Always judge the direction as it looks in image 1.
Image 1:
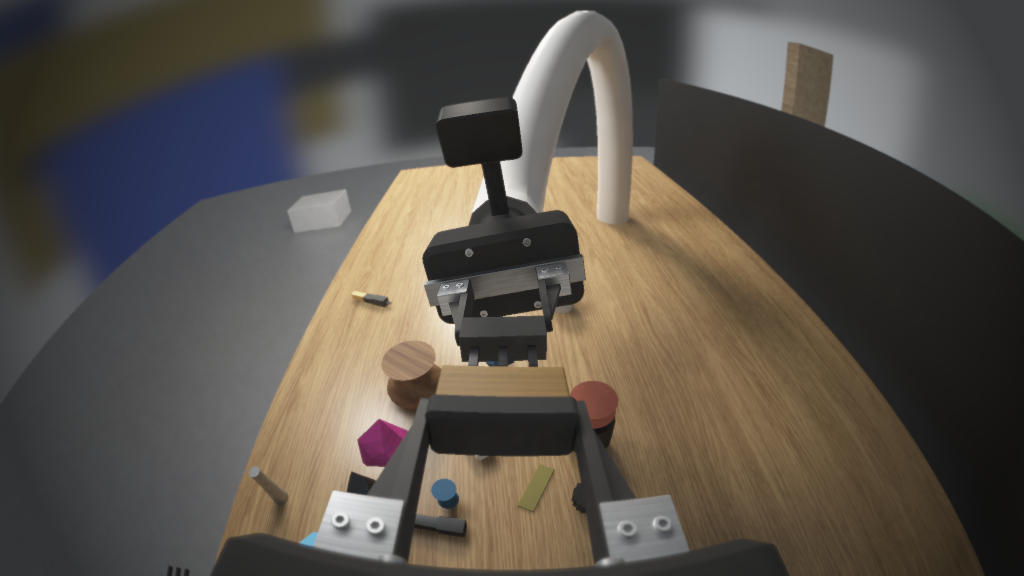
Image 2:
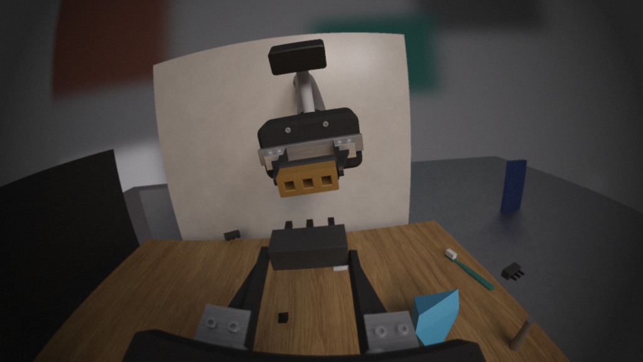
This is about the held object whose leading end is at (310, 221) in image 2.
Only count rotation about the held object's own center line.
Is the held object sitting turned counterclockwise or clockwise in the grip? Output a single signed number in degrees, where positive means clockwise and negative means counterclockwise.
9
